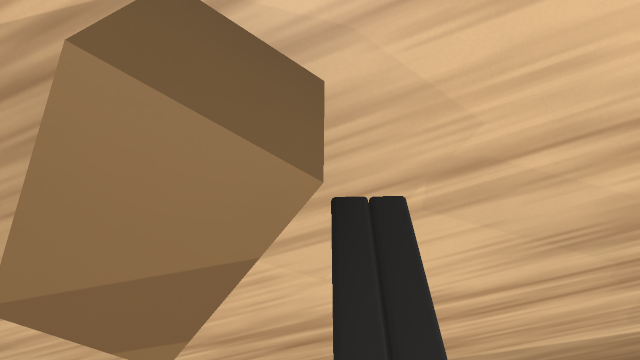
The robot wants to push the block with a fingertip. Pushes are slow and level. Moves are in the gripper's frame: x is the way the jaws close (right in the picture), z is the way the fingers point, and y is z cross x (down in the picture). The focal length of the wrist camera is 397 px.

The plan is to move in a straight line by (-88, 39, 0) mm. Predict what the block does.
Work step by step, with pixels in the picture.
The push goes from (366, 229) to (106, 315).
In the picture, it goes mostly left.
The center of mass is at (167, 189). Projected to the push's height, it's at (156, 210).
The push's line passes below the center of mass.
Pushing left, below the center of mass, turns it clockwise.
Answer: It slides, and turns clockwise by about 25° (seen from above).

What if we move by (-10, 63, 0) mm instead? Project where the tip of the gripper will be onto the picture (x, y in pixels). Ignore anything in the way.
(333, 353)

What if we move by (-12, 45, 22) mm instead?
(326, 275)

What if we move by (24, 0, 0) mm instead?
(451, 228)

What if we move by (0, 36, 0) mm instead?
(362, 308)

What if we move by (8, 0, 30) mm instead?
(383, 169)

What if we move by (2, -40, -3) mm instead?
(386, 102)
